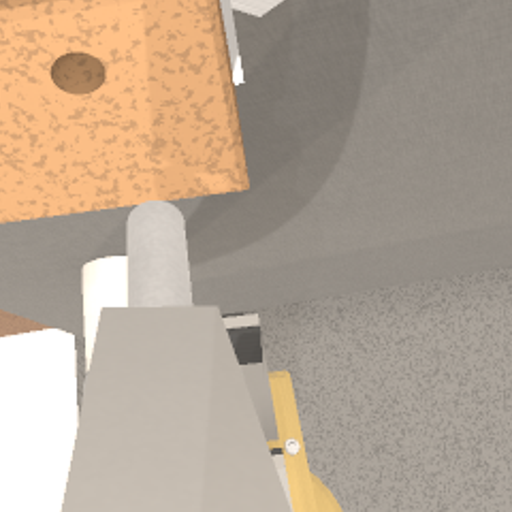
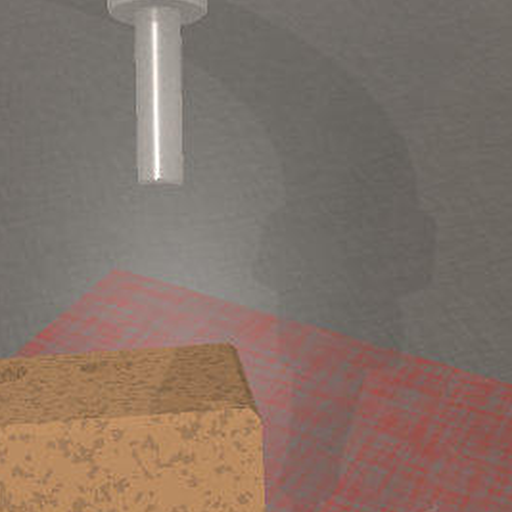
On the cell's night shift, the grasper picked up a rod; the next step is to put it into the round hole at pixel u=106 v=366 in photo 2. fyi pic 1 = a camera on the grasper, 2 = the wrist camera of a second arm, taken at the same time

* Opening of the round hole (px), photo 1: (78, 73)
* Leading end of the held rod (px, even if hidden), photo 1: (155, 221)
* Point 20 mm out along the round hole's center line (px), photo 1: (70, 160)
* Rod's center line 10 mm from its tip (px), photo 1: (158, 269)
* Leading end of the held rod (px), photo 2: (160, 186)
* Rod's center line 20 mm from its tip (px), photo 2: (158, 68)
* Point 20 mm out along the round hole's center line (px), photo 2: (96, 257)
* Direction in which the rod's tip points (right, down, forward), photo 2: [0.01, 1.00, 0.04]
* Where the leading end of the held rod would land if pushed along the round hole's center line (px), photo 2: (173, 364)
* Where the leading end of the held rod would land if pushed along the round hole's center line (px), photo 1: (151, 72)
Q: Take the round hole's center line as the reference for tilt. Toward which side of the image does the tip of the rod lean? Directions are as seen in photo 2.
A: Left
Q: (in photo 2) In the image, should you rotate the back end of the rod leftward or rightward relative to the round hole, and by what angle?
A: Leftward, 3°
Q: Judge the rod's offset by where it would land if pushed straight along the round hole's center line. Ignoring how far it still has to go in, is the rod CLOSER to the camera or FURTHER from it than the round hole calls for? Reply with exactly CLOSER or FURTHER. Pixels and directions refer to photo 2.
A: CLOSER
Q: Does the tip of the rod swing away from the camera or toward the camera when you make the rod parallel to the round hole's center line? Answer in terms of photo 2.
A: Away
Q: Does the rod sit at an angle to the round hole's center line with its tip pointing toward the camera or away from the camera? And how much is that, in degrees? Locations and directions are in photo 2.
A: 14° toward
